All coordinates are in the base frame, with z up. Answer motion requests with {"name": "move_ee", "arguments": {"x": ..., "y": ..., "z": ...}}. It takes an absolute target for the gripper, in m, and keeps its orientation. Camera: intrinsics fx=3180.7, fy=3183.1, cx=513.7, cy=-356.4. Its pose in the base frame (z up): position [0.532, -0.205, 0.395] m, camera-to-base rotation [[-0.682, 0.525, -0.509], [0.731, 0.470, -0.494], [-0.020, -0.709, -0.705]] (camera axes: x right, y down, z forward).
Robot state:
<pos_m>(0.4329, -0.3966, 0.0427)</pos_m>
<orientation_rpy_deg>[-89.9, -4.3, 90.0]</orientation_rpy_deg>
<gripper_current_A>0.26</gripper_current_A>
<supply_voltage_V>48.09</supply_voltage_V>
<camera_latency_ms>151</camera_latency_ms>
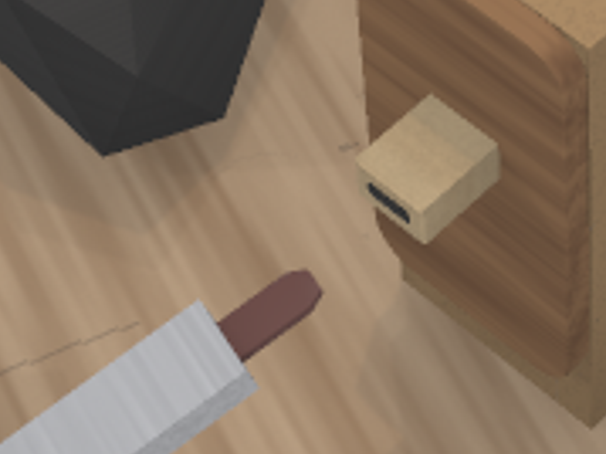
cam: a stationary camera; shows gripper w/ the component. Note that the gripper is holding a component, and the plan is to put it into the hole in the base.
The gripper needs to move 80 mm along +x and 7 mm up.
{"name": "move_ee", "arguments": {"x": 0.5129, "y": -0.3966, "z": 0.0497}}

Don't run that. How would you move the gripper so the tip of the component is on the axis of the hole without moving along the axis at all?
{"name": "move_ee", "arguments": {"x": 0.4329, "y": -0.3980, "z": 0.0427}}

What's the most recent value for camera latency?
151 ms
